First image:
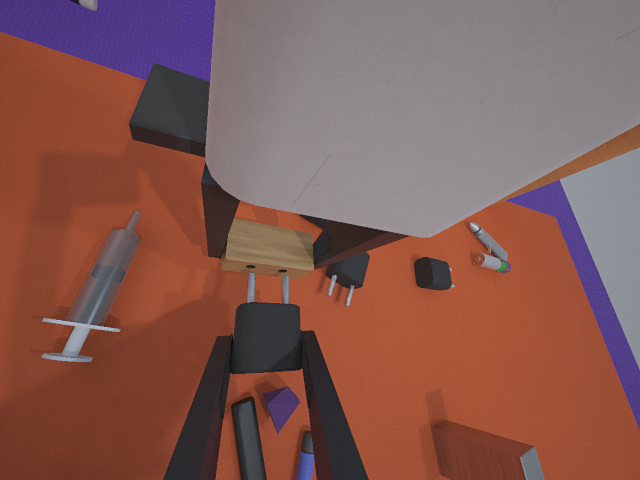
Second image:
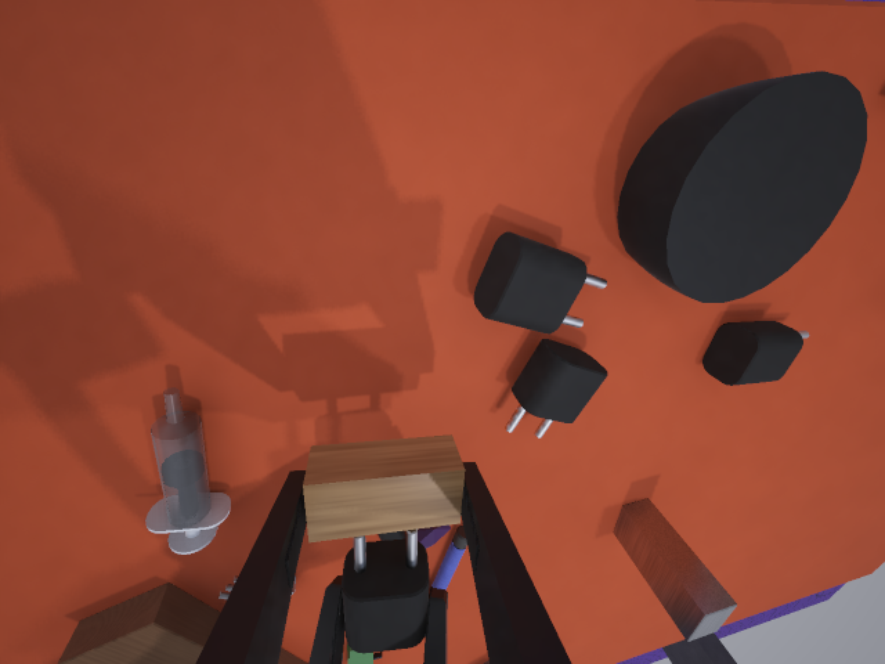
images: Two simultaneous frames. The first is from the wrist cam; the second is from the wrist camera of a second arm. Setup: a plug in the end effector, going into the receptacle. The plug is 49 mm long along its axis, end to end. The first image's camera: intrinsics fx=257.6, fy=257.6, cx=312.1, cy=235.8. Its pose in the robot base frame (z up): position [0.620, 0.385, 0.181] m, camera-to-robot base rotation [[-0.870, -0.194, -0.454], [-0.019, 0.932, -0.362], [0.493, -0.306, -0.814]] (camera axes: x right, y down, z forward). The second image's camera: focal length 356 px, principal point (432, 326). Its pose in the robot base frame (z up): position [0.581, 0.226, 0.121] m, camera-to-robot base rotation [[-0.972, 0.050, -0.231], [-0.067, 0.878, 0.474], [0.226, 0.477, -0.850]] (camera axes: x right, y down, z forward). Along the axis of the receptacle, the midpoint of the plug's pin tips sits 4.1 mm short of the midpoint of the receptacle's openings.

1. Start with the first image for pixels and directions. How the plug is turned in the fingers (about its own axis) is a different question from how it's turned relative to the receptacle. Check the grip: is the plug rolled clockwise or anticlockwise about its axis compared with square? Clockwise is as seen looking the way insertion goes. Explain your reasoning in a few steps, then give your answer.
Across its tip, its midline runs from (248, 272) to (288, 276)
Square in the fingers, that would run from (248, 274) to (289, 274)
So it's rolled about 14° clockwise
So: Clockwise
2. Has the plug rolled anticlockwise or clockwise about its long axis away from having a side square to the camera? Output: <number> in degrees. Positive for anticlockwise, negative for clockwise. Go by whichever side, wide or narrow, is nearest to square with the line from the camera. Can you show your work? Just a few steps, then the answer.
Across its tip, its midline runs from (248, 272) to (288, 276)
Square to the camera, that would run from (248, 274) to (289, 274)
So it's rolled about 13° clockwise
So: -13
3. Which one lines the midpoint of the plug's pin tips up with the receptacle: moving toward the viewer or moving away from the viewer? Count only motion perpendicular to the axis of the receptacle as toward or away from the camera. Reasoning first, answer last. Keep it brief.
The first image: tip at (269, 274), receptacle at (267, 268)
The second image: tip at (385, 530), receptacle at (383, 517)
Let g be the gap along the axis, d the offset away from the first image's camera, and s the offset to the right in the first image
s ≈ 1.3 mm
In the first image it looks 3.2 mm out along the axis: 0.93 g + 0.37 d = 3.2
In the second image it looks 4.2 mm out along the axis: 0.67 g - 0.72 d + 0.18 s = 4.2
Solving: g = 4.1 mm, d = -1.7 mm
So: Away
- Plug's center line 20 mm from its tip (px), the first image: (268, 310)
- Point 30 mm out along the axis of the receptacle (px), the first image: (264, 322)
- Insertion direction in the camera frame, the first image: [-0.05, -0.88, 0.48]
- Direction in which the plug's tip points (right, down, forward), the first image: [-0.05, -0.88, 0.47]
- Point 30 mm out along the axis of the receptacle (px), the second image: (383, 575)
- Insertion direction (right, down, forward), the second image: [0.04, -0.94, -0.34]
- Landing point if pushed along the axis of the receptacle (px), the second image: (385, 521)
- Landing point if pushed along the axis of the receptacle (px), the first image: (269, 267)
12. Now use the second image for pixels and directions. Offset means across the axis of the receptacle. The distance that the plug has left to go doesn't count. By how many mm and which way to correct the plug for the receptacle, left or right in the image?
0.8 mm left
